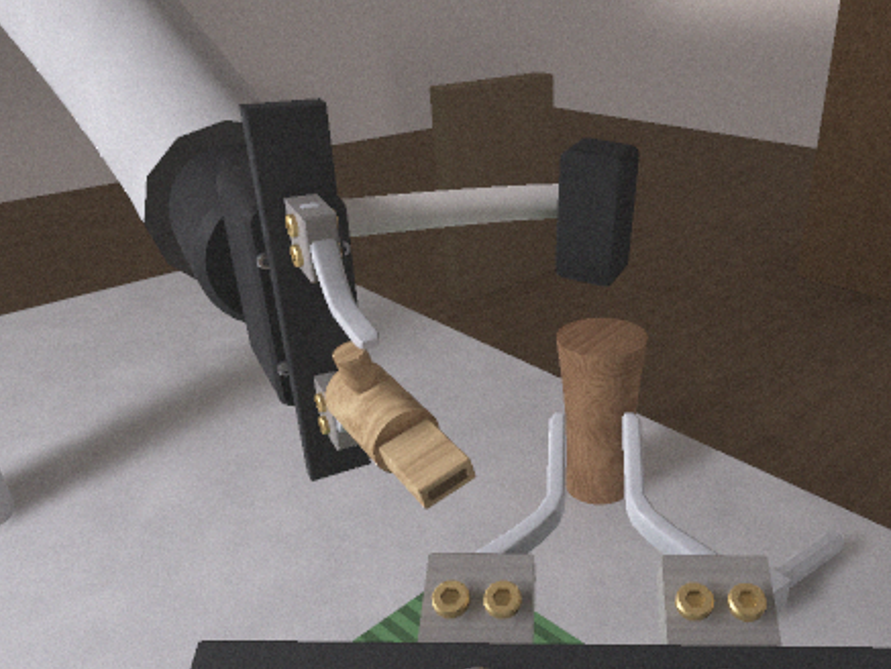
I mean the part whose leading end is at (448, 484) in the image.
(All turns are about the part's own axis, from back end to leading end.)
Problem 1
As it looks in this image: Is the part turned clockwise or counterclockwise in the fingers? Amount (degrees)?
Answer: Counterclockwise, 14°
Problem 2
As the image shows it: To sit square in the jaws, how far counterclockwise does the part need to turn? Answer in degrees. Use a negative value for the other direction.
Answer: -14
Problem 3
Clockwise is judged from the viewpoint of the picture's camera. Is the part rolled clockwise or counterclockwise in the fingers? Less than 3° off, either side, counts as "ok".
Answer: Counterclockwise
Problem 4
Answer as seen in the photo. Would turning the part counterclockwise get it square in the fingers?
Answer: No
